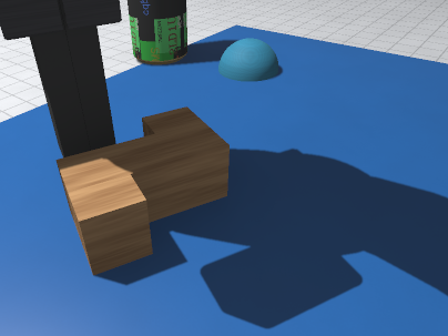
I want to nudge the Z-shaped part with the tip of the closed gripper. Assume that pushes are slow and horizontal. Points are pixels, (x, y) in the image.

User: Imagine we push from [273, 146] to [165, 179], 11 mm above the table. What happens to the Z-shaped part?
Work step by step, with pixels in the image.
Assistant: In the image, it goes mostly left.
The center of mass is at [146, 179]. Projected to the push's height, it's at [147, 185].
The push's line passes through the center of mass.
Pushing left, through the center of mass, slides it with almost no turn.
Answer: It slides along with almost no turn.
